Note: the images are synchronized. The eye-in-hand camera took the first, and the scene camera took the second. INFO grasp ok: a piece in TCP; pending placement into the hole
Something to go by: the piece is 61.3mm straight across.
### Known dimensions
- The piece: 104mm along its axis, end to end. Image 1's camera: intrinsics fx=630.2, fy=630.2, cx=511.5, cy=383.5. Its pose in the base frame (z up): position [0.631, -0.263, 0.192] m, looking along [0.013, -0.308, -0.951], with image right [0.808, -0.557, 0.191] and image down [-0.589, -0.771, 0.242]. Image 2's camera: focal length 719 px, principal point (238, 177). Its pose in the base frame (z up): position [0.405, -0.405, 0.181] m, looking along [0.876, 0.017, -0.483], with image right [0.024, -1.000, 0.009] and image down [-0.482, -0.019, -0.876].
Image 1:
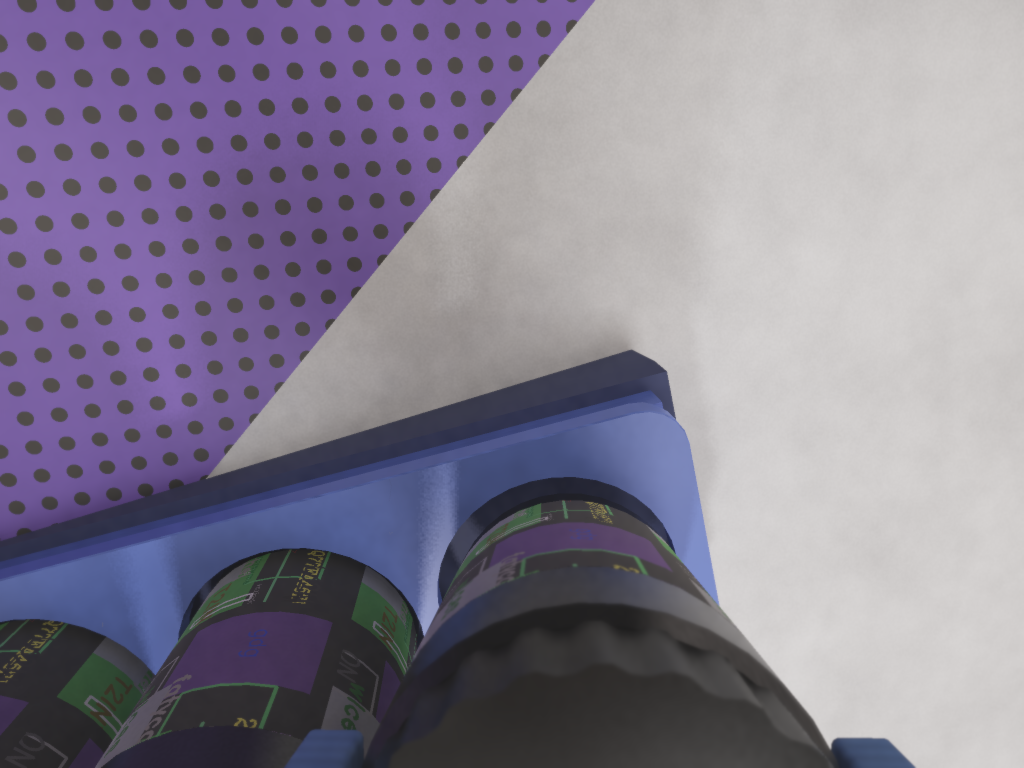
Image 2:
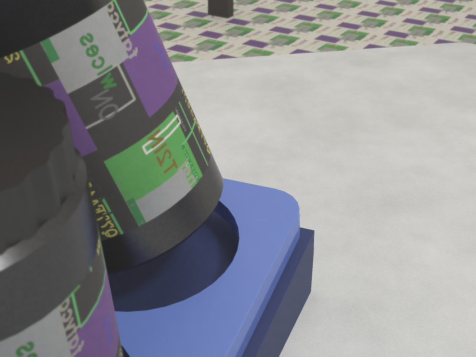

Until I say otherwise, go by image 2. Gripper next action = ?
Tilt the piece's back end 17° right and 8° toward the camera, pivoting on its leading end. Then slide it straight in.
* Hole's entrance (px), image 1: (559, 588)
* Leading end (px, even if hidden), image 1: (569, 609)
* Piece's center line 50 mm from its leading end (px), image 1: (580, 700)
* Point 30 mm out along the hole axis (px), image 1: (577, 665)
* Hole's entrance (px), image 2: (141, 239)
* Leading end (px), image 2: (140, 216)
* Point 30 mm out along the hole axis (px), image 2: (130, 168)
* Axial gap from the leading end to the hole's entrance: 9.4 mm
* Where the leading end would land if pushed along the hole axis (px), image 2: (143, 237)
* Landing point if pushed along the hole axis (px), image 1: (564, 588)
